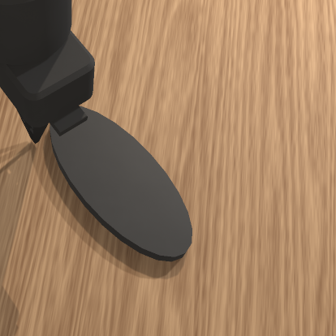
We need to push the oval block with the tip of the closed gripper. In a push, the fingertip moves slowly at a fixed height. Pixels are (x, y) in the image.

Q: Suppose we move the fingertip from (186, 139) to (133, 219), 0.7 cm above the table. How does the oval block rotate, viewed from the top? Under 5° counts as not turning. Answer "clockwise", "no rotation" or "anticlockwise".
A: clockwise
